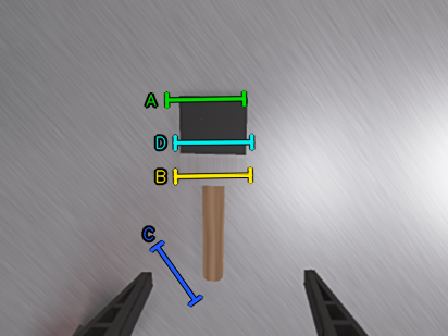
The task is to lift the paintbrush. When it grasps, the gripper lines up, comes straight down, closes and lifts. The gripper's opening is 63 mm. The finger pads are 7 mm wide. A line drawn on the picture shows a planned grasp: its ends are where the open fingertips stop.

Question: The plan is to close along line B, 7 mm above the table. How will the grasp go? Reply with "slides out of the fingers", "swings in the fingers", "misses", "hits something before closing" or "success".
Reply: success
